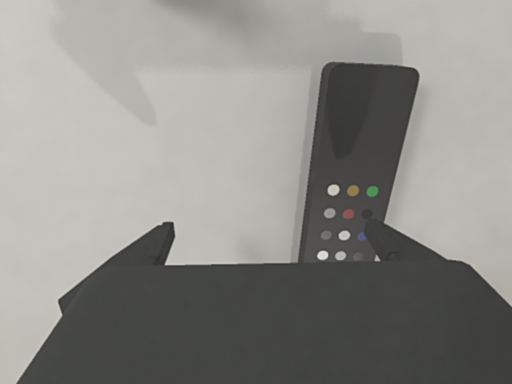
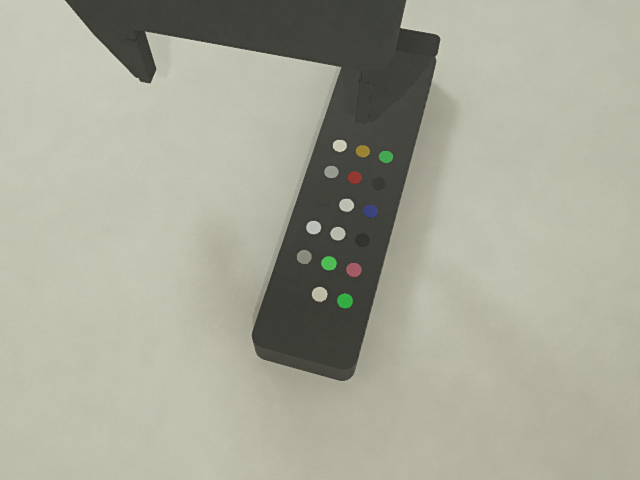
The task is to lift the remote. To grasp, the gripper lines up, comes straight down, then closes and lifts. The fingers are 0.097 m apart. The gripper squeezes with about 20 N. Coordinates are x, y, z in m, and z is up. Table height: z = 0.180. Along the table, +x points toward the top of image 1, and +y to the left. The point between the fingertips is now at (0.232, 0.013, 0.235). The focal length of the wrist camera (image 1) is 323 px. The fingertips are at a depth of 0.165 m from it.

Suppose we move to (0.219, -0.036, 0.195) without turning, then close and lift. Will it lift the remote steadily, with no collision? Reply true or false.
true

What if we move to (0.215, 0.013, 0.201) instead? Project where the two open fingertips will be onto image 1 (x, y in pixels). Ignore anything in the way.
(188, 224) and (343, 221)

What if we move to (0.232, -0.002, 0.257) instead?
(199, 255) and (414, 251)
